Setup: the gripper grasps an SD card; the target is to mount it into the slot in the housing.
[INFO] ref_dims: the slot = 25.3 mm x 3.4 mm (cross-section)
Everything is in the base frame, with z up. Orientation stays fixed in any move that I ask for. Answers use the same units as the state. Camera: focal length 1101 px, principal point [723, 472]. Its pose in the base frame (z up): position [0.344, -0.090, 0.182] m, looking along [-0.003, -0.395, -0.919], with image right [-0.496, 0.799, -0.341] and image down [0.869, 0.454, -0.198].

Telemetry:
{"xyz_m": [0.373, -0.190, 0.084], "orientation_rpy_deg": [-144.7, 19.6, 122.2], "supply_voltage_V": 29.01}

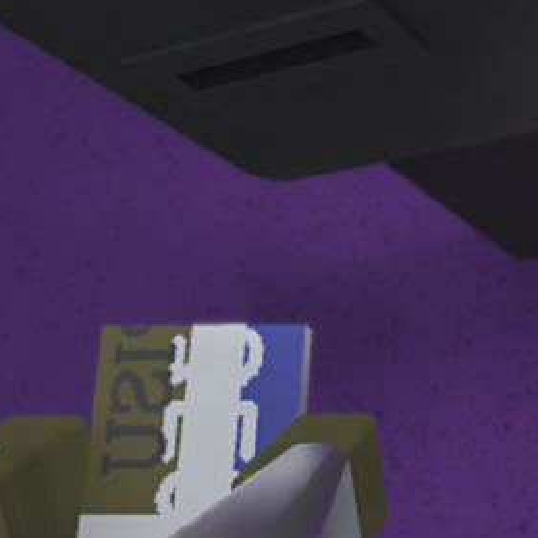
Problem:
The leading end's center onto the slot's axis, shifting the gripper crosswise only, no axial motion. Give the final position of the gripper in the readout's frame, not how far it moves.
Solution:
[0.364, -0.176, 0.094]

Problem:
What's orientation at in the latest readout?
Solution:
[-144.7, 19.6, 122.2]
